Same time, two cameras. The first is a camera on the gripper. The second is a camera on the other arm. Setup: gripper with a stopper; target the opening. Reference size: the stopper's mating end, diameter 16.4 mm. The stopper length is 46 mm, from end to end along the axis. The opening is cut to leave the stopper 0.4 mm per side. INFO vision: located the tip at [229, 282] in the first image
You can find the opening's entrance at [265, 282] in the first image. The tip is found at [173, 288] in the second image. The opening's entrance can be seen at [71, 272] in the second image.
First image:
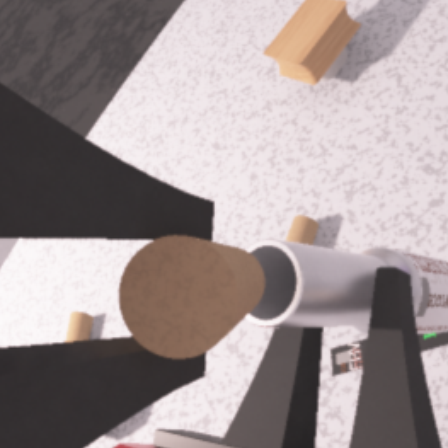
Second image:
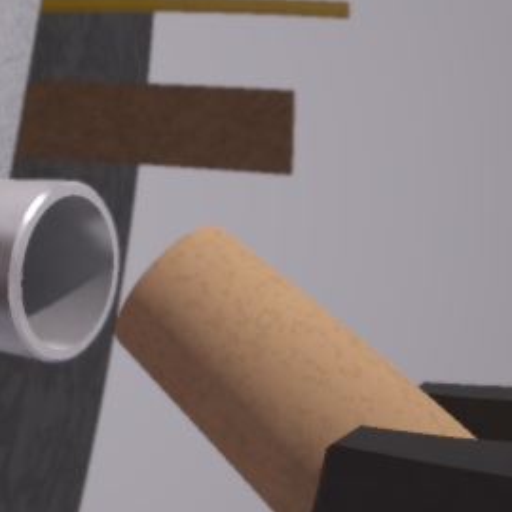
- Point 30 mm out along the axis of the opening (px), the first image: [170, 274]
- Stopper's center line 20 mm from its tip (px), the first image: [211, 287]
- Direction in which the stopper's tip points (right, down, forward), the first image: [0.18, 0.00, 0.98]
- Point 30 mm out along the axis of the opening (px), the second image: [338, 302]
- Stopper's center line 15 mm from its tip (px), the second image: [280, 388]
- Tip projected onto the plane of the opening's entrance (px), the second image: [68, 275]
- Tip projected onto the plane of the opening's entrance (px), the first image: [266, 285]

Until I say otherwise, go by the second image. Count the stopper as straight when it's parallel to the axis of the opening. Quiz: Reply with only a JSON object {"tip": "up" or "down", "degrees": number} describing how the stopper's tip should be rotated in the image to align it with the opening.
{"tip": "down", "degrees": 32}

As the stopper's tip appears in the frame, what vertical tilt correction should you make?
Tip tilted down

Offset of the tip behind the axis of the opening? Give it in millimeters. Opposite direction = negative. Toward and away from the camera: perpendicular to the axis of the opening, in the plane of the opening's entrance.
0

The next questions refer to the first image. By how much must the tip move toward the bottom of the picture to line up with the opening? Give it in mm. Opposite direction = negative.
0
